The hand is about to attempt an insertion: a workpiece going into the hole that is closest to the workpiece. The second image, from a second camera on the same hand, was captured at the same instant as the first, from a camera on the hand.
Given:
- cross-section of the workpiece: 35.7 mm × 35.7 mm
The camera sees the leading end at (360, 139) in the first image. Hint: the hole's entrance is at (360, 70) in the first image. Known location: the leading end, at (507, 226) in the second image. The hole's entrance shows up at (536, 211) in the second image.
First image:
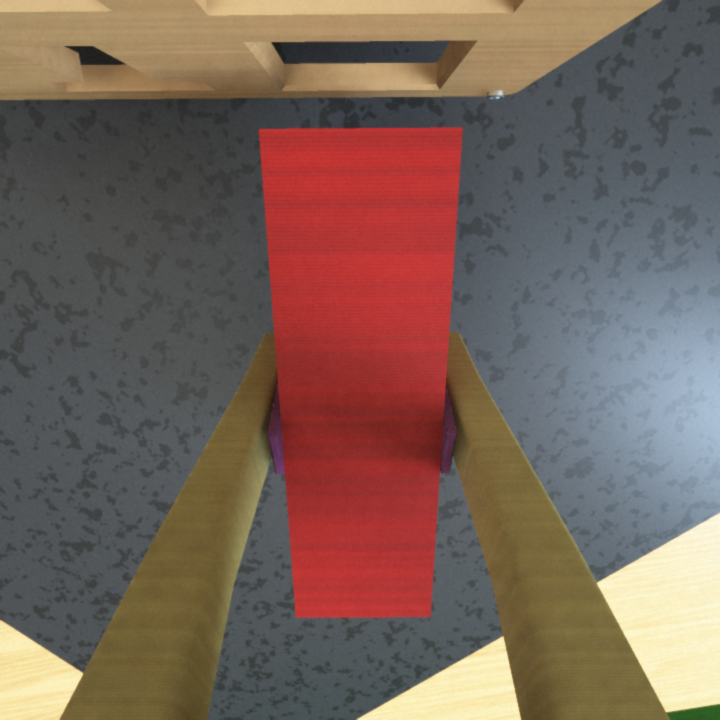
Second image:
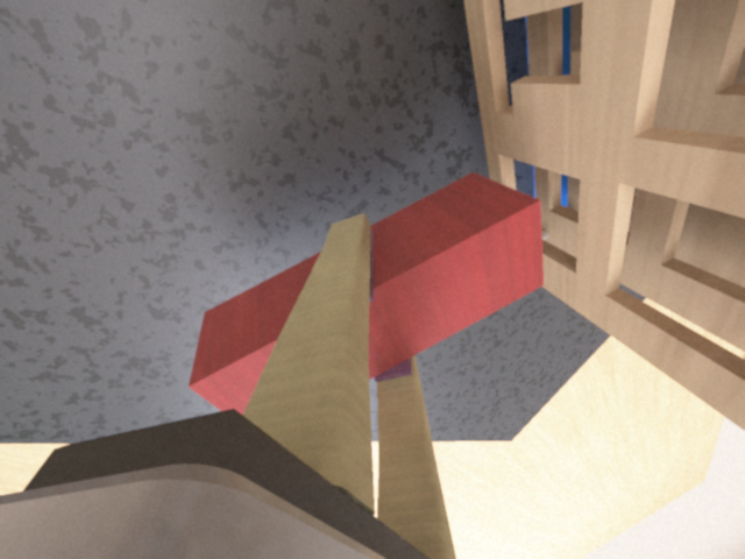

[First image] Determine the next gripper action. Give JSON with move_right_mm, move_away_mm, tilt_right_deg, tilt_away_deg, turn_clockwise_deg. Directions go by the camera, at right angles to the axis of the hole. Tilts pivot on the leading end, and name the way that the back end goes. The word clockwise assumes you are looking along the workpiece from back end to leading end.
{"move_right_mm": 0.1, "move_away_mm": 0.0, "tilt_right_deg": 0, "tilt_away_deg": 0, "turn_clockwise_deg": 0}
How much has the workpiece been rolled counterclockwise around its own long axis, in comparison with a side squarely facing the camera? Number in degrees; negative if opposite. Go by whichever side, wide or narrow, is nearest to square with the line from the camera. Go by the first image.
0.0
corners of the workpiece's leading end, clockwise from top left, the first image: (258, 128), (462, 127), (432, 146), (289, 147)
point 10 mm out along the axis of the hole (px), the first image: (360, 125)
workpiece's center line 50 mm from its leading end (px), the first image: (361, 360)
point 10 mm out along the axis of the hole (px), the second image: (513, 223)
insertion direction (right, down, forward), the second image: [0.88, -0.47, 0.04]
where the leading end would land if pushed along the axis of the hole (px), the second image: (535, 211)
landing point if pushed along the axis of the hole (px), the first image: (360, 70)
